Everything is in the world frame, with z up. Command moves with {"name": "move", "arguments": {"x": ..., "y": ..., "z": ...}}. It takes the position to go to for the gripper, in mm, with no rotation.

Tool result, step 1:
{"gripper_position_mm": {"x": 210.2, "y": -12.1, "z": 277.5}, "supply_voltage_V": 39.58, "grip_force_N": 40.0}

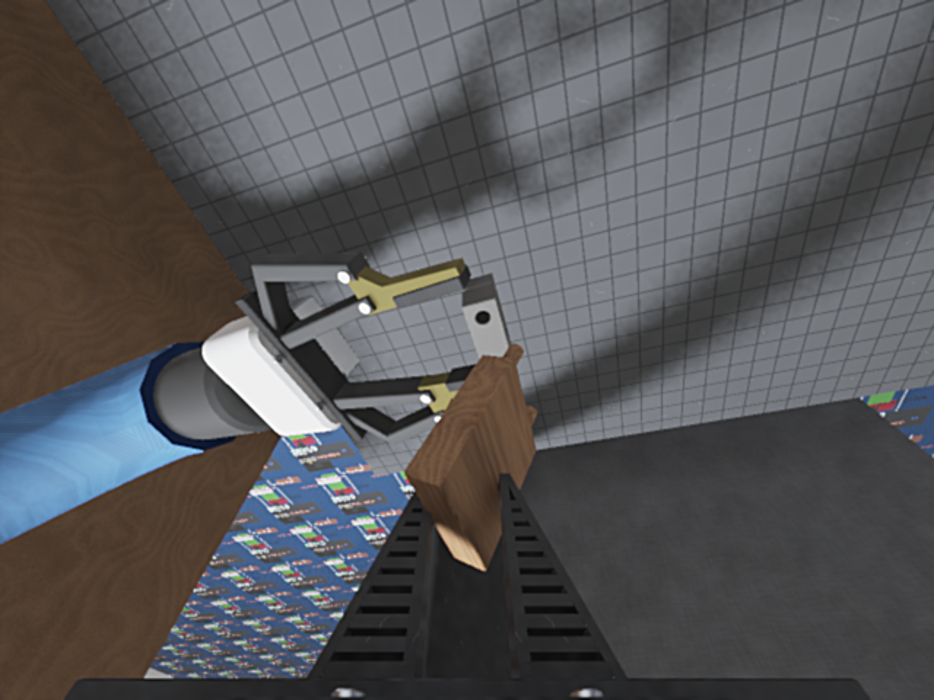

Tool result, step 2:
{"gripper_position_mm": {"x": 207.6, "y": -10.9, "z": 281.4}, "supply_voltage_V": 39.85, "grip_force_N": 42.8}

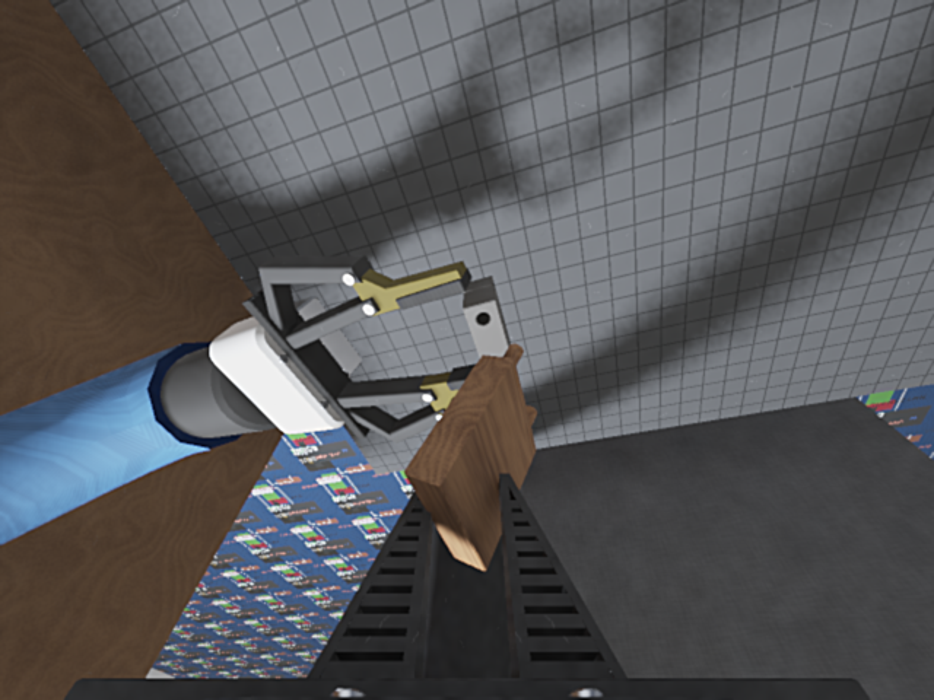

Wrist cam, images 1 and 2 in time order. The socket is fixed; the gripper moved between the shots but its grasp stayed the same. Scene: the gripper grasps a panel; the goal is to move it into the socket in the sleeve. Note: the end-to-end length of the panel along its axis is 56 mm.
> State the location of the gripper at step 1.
{"x": 210.2, "y": -12.1, "z": 277.5}
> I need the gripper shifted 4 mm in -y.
{"name": "move", "arguments": {"x": 207.6, "y": -14.9, "z": 281.4}}
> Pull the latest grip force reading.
42.8 N
